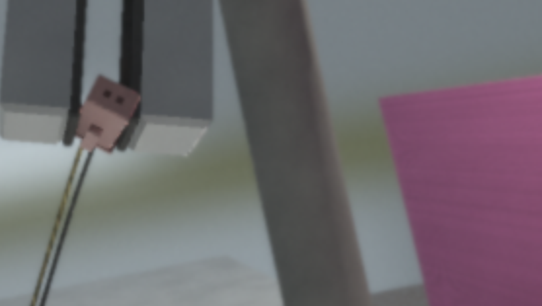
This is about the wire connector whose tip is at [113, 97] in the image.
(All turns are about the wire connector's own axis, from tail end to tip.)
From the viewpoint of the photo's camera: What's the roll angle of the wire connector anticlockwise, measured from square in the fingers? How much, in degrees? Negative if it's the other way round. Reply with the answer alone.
-23

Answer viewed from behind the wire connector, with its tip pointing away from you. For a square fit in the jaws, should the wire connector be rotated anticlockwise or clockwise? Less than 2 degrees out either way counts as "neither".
clockwise
